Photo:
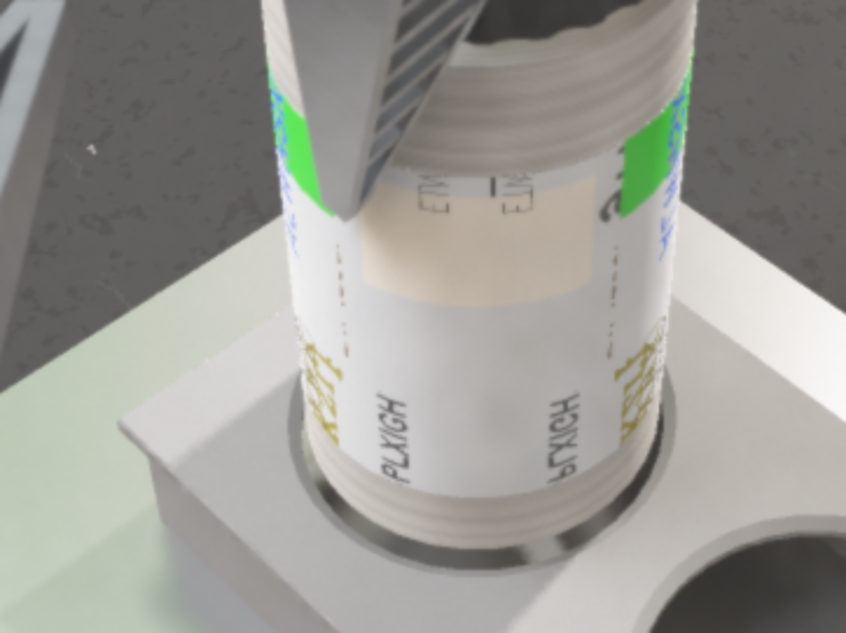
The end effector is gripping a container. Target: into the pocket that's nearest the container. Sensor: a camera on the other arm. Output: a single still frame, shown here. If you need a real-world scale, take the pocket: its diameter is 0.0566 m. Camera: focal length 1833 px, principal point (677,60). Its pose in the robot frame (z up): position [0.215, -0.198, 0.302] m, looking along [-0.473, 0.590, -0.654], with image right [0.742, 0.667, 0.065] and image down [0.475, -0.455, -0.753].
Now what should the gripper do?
It's lined up and straight, so guide it straight in.

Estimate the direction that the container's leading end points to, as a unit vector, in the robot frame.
[0.00, 0.00, -1.00]

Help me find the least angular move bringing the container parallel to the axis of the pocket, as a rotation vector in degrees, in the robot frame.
[0, 0, 0]

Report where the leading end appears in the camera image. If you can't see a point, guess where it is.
(484,407)

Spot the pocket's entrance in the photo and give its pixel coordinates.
(484,409)

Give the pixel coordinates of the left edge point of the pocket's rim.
(301,414)

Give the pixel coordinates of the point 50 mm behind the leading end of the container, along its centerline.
(482,179)

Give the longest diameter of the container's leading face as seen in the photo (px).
324 px

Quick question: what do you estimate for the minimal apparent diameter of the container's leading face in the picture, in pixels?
257 px

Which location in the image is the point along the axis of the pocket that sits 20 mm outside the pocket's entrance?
(483,325)

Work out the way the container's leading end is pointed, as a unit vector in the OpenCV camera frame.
[-0.07, 0.75, 0.65]

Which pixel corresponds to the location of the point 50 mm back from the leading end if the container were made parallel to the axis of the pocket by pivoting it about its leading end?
(482,179)

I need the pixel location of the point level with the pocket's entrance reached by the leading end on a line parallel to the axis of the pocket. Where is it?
(484,413)

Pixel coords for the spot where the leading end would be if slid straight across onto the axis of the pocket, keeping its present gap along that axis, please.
(484,403)
